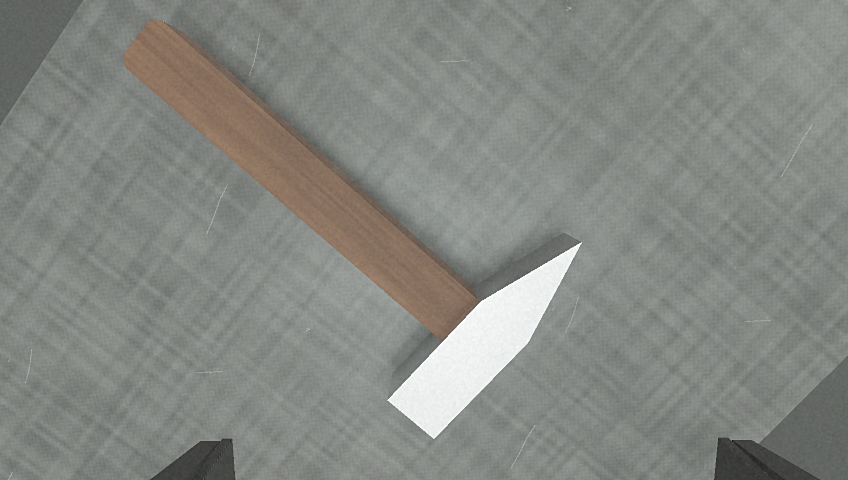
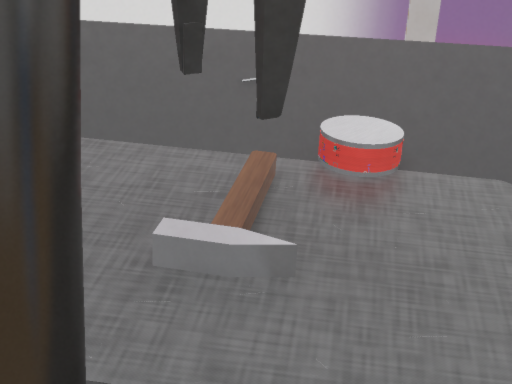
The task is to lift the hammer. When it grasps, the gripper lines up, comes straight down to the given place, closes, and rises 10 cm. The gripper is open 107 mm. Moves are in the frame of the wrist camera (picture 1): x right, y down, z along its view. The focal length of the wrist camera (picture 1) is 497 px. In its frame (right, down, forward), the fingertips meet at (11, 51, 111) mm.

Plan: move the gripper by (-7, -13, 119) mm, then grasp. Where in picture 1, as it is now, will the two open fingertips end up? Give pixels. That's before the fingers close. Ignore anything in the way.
(317, 323) and (548, 322)

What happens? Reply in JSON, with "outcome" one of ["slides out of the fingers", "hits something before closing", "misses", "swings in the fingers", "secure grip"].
{"outcome": "secure grip"}

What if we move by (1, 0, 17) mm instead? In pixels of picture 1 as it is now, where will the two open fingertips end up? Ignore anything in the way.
(263, 438) and (678, 438)

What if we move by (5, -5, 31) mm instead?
(294, 401) and (669, 400)
